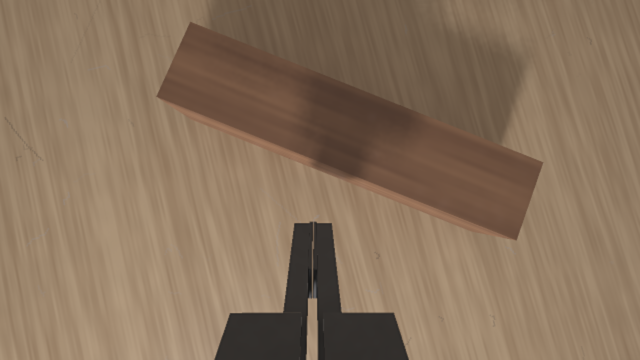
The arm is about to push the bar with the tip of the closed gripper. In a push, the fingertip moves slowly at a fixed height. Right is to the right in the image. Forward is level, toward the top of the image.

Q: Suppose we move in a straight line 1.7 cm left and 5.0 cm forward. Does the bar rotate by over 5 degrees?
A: Yes
